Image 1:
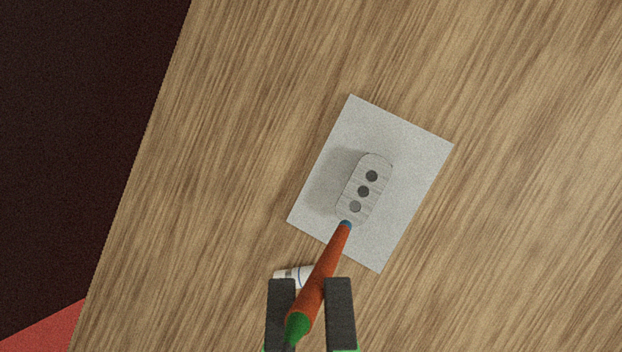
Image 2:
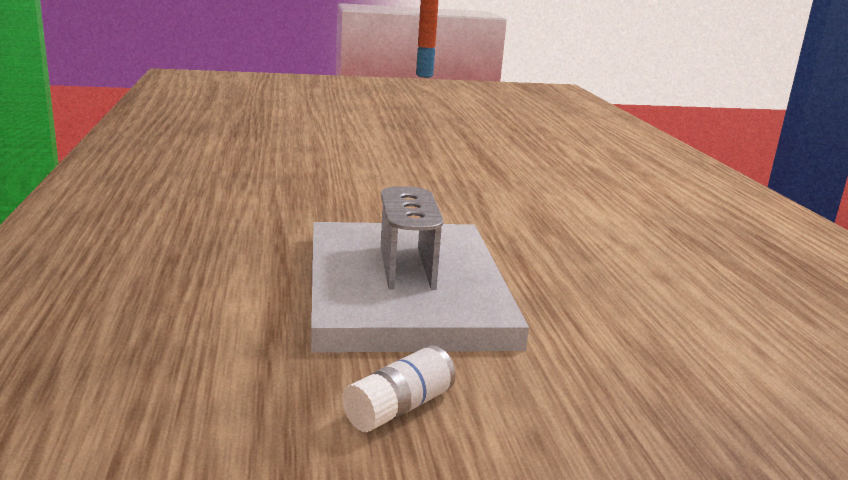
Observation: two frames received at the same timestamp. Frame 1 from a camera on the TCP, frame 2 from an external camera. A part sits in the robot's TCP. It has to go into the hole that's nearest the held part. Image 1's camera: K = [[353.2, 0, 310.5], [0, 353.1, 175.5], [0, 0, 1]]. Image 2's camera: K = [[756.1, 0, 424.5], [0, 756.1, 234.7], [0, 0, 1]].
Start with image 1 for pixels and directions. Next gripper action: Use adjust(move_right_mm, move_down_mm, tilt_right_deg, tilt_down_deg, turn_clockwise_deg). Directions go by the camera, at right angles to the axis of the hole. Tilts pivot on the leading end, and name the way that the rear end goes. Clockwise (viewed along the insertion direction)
adjust(0.0, 0.0, 0, 0, 0)
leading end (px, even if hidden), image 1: (345, 225)
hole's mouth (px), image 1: (354, 206)
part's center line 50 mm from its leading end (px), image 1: (334, 248)
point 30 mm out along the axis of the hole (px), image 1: (351, 213)
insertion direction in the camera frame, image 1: [0.21, -0.09, 0.97]
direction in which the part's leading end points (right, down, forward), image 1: [0.21, -0.09, 0.97]
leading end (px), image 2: (424, 76)
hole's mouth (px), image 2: (415, 214)
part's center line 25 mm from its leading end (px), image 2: (428, 22)
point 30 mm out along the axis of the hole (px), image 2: (419, 157)
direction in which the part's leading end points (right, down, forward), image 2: [-0.07, 0.93, 0.36]
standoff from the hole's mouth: 70 mm
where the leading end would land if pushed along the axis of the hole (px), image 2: (415, 214)
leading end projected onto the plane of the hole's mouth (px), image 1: (354, 206)
